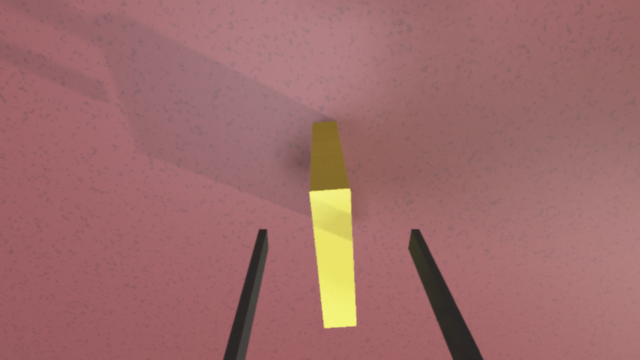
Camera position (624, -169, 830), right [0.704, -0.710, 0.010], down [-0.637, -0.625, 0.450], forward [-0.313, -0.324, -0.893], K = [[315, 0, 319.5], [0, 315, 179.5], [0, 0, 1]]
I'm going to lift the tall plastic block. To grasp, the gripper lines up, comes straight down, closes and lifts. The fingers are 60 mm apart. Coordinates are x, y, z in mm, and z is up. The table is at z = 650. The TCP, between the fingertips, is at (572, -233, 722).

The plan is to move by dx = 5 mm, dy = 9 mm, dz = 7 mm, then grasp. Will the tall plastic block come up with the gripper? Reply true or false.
true

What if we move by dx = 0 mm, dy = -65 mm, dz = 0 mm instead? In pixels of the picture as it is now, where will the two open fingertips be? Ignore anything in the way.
(369, 313) and (491, 313)

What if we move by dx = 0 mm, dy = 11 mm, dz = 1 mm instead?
(247, 225) and (394, 225)

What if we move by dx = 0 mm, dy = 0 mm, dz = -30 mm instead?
(276, 201) and (393, 202)

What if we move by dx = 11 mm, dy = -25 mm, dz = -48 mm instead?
(324, 200) and (428, 200)
